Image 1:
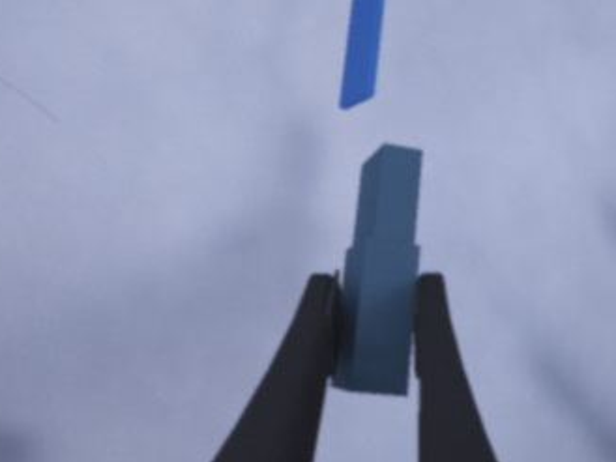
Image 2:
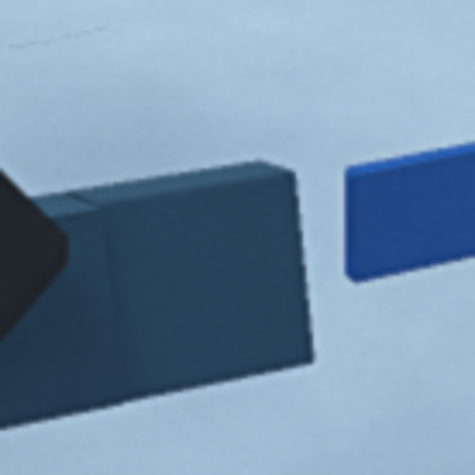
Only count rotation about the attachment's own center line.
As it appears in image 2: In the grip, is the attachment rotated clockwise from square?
Yes
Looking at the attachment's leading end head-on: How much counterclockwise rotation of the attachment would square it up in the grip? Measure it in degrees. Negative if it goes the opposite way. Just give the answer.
-19
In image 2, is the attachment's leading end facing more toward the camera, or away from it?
Away
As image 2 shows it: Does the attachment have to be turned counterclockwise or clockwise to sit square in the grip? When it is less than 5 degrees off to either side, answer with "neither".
Counterclockwise
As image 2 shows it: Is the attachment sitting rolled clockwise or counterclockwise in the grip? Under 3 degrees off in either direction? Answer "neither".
Clockwise
